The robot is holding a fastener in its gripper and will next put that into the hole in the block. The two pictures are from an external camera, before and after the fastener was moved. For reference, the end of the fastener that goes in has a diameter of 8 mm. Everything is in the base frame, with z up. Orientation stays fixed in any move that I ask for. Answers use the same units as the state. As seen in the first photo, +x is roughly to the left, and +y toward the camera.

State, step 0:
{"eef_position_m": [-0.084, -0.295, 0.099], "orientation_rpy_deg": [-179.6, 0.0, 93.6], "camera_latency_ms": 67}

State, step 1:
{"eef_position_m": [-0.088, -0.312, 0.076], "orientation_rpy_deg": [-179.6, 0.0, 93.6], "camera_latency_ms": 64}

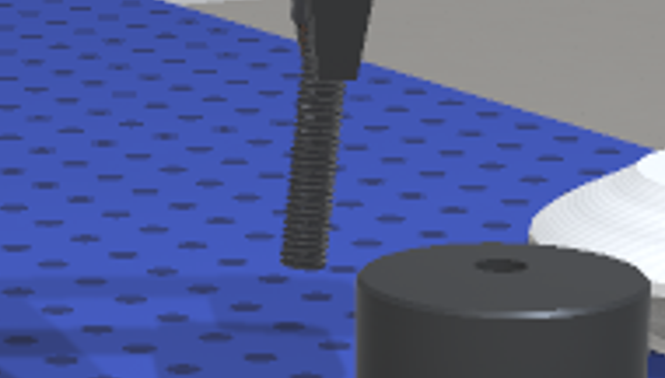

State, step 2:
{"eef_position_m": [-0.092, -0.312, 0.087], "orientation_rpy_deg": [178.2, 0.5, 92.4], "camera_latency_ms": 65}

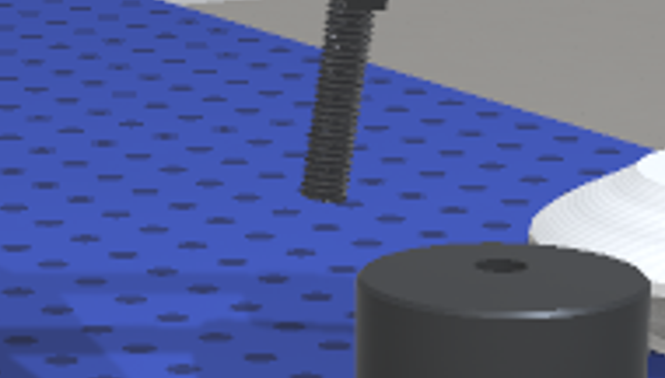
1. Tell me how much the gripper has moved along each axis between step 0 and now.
[-0.008, -0.017, -0.012]
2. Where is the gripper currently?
[-0.092, -0.312, 0.087]
